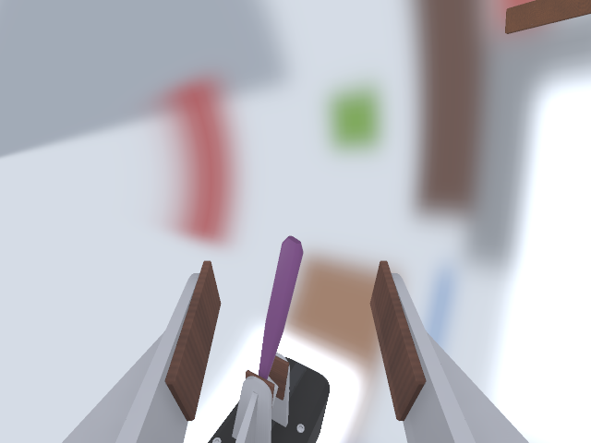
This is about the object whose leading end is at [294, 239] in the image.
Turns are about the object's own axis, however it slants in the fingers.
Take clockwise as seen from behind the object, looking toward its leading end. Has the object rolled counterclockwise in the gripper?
yes
